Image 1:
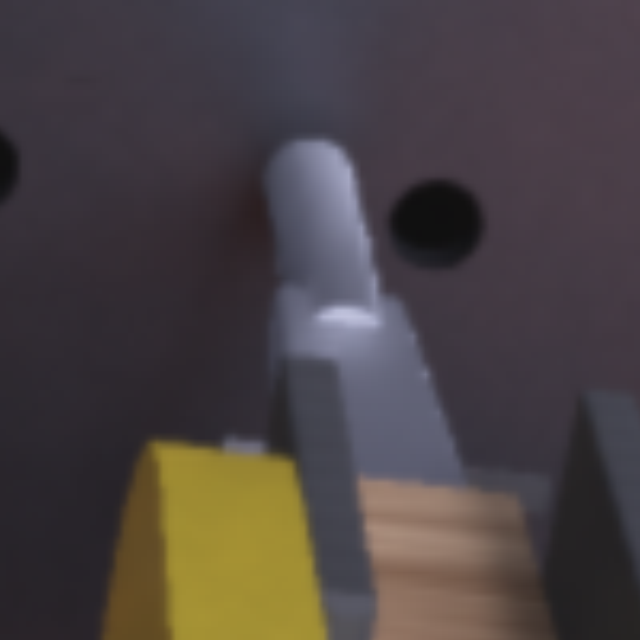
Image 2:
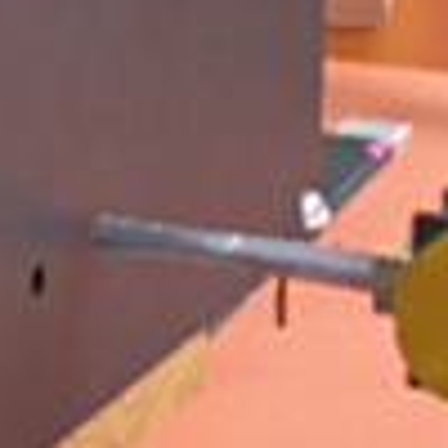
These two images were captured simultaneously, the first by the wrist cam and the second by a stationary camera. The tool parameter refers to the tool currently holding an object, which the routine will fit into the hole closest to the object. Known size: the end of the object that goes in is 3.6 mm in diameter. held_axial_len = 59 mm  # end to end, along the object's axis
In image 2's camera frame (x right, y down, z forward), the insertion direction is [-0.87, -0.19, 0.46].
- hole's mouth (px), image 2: [107, 229]
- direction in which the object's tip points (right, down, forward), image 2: [-0.87, -0.18, 0.46]
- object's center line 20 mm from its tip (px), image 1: [347, 378]
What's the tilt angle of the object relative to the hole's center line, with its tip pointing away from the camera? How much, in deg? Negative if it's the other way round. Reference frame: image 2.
0
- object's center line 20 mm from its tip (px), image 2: [253, 254]
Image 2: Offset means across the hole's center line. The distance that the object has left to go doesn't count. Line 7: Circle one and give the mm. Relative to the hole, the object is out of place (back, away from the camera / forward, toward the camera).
Forward, toward the camera, 6.1 mm
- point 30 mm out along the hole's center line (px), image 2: [339, 265]
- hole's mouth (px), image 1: [436, 225]
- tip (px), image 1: [308, 178]
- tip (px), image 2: [98, 231]
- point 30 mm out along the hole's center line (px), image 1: [514, 546]
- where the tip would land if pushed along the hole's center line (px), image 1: [306, 166]
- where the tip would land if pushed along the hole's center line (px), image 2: [87, 229]
